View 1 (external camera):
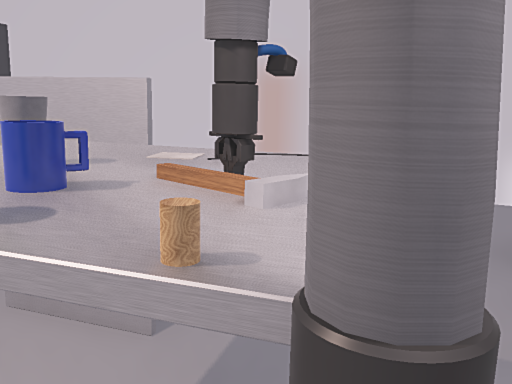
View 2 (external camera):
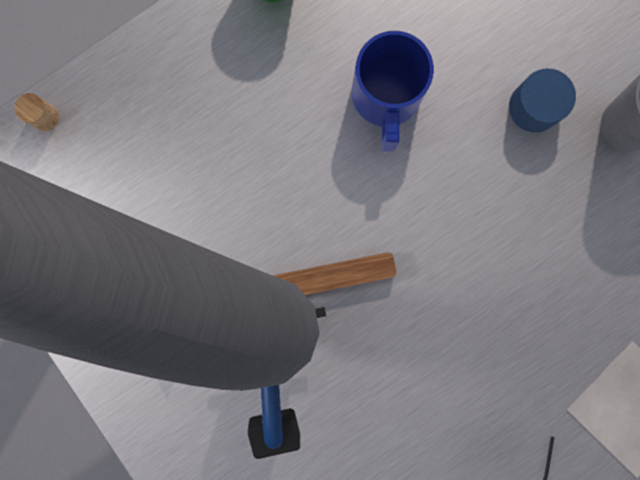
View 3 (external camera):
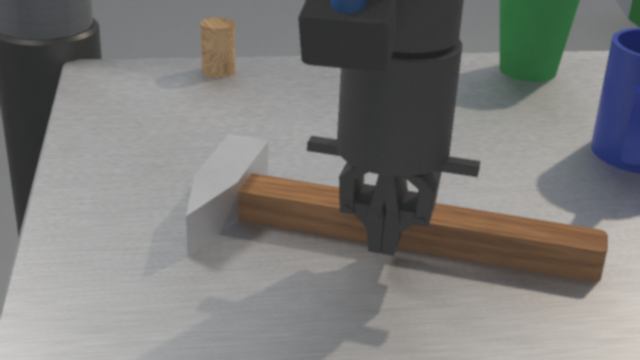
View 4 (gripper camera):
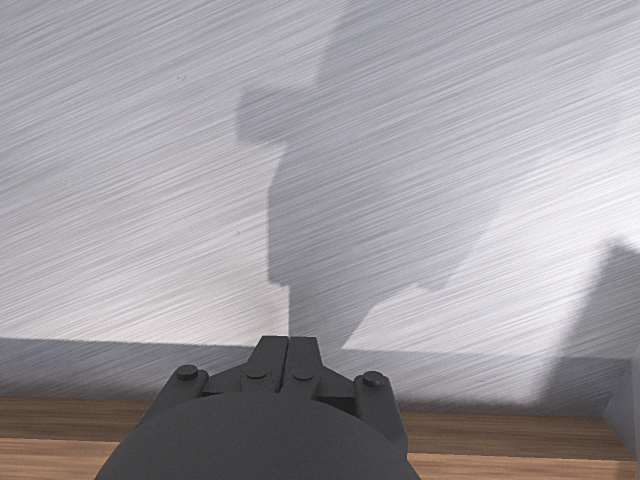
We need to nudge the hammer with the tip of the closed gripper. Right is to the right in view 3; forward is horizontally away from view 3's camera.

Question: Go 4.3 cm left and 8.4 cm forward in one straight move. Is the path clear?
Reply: No.
